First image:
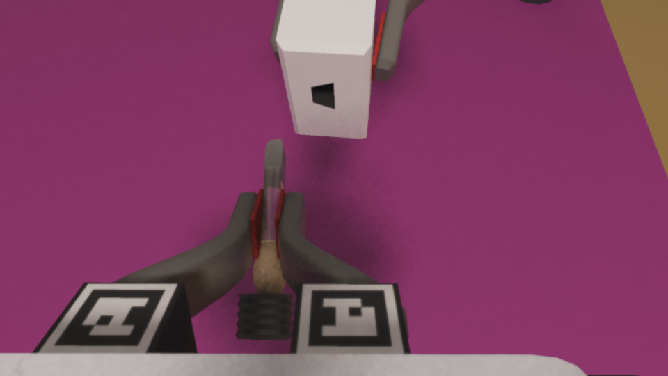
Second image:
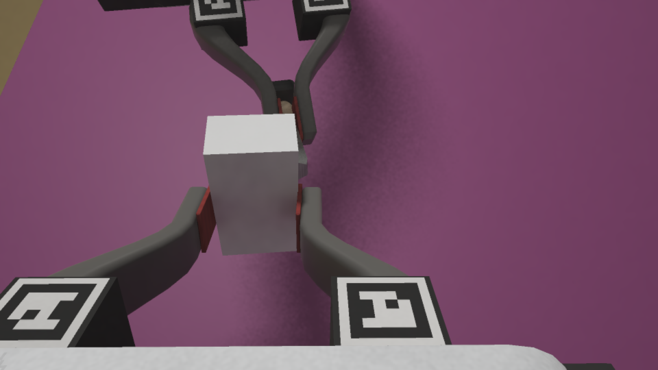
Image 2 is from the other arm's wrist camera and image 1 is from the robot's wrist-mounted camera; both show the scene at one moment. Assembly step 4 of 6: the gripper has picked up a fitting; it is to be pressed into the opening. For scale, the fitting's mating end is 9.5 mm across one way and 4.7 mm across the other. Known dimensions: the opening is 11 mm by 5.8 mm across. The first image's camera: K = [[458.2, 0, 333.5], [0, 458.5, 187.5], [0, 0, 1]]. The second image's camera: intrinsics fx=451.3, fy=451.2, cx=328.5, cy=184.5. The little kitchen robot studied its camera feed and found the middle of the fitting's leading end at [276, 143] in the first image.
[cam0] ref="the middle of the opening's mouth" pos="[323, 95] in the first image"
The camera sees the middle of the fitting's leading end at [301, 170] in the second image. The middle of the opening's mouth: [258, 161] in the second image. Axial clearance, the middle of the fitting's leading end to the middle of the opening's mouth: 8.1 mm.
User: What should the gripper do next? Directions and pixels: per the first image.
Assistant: Tilt the fitting's back end 7° left and 7° toward the camera, pivoting on its tip. Turn it 2° counterclockwise, as seen from its back end. Shift the fitting 10.1 mm right and 13.9 mm toward the camera. Then guide it straight in.
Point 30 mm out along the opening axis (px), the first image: [307, 203]
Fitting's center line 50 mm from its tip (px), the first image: [267, 338]
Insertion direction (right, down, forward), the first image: [0.11, -0.90, 0.43]
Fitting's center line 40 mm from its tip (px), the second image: [283, 111]
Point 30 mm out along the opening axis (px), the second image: [257, 99]
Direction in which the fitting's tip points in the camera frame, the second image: [0.22, 0.59, -0.77]
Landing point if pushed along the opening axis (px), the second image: [303, 188]
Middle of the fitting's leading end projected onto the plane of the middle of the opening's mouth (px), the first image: [280, 118]
